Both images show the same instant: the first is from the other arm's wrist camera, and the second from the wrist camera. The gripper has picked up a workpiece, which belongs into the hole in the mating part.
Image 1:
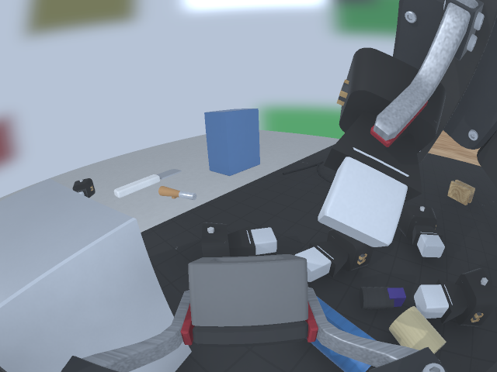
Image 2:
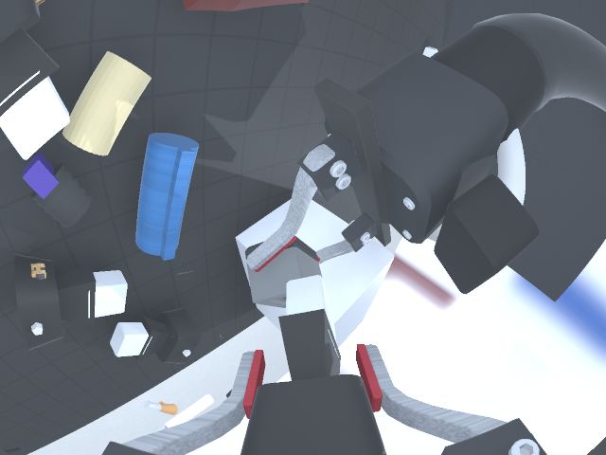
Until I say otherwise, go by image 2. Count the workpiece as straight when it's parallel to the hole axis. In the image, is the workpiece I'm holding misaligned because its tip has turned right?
Yes
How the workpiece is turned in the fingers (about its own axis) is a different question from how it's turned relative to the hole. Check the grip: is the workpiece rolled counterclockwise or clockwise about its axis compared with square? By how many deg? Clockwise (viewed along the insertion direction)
counterclockwise, 12°
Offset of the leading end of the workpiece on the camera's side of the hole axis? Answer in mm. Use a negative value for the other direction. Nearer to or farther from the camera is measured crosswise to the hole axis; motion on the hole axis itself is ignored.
29.7
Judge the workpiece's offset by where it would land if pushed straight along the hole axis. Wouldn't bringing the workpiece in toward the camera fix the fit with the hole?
No
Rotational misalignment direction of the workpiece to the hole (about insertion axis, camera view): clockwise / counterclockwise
clockwise
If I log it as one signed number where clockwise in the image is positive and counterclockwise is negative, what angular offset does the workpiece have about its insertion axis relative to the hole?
10°
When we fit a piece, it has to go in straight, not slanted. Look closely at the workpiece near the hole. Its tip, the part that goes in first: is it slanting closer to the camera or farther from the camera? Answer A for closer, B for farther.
B
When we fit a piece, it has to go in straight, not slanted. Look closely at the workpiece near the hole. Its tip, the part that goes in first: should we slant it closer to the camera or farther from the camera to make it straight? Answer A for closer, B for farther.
A
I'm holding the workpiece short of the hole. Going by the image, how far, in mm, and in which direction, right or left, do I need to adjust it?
6.6 mm, left
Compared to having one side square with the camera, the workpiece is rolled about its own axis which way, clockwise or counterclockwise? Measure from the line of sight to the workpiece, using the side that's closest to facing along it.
counterclockwise
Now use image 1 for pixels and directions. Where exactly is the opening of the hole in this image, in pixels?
[246, 258]
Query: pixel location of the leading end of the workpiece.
[352, 233]
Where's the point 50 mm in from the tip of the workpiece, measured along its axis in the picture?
[392, 93]
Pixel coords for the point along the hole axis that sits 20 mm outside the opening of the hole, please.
[244, 193]
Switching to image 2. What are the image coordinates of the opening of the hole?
[292, 299]
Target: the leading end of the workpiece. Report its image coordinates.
[310, 296]
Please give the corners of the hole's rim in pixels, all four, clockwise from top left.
[271, 301], [296, 294], [312, 298], [290, 304]
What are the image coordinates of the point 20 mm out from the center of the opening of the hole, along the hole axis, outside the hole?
[302, 345]
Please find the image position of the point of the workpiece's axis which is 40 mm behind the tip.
[319, 423]
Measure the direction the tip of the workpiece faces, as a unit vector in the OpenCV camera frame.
[-0.03, -0.59, 0.81]
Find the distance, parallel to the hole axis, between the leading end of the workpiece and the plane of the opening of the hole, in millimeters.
5.4 mm
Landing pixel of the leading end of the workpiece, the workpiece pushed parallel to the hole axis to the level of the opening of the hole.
[306, 280]
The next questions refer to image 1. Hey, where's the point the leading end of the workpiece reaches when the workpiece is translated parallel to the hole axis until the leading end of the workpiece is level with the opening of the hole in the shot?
[353, 254]
